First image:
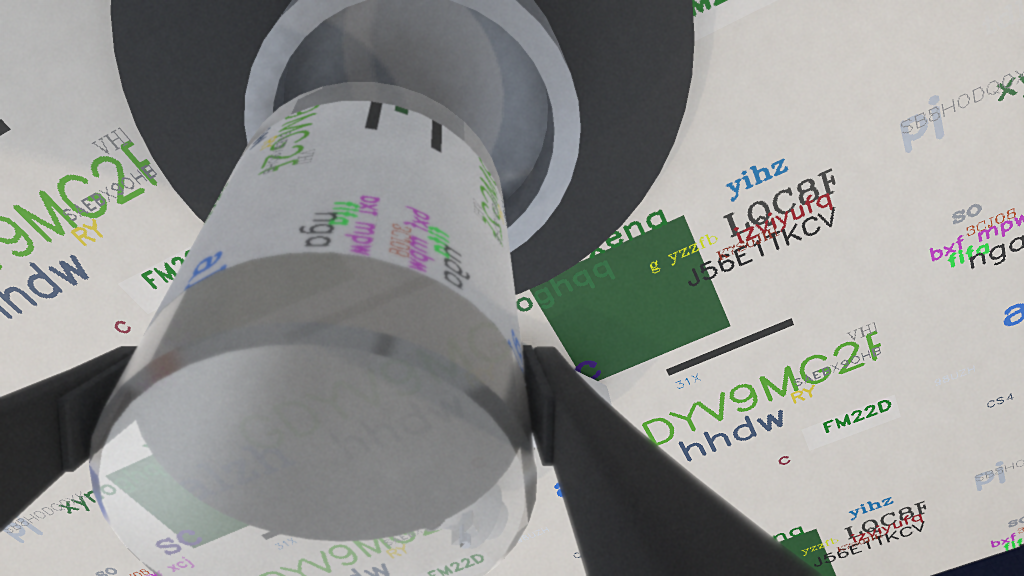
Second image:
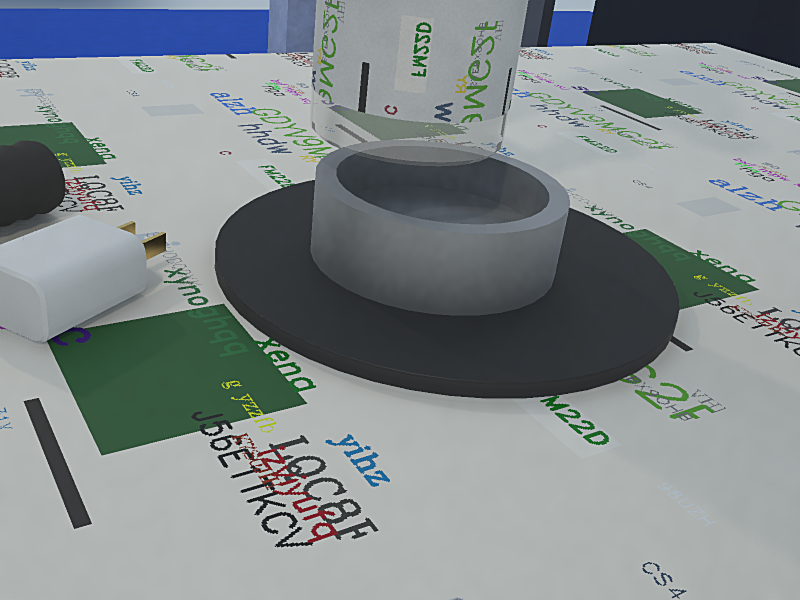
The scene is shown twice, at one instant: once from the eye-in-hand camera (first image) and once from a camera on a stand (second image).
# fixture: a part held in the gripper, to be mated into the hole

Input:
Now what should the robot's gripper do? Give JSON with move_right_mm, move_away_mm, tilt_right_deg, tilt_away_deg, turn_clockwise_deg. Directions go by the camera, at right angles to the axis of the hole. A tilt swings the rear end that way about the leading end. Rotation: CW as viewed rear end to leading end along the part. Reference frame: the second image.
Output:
{"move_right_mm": 14.2, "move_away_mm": -9.0, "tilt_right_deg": 0, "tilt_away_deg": 0, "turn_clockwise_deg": 0}
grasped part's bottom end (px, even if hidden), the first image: (373, 206)
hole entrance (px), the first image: (415, 139)
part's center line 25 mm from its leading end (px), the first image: (363, 258)
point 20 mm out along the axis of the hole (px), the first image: (412, 174)
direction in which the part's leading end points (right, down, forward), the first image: [-0.07, -0.56, 0.83]
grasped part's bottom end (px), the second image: (406, 134)
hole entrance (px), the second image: (443, 181)
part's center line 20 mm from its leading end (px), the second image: (413, 74)
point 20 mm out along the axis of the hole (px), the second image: (451, 122)
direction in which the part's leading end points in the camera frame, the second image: [-0.11, 0.88, 0.47]
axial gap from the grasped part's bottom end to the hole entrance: 11.4 mm
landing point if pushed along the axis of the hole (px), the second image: (402, 166)
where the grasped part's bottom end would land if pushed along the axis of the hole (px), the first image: (376, 185)
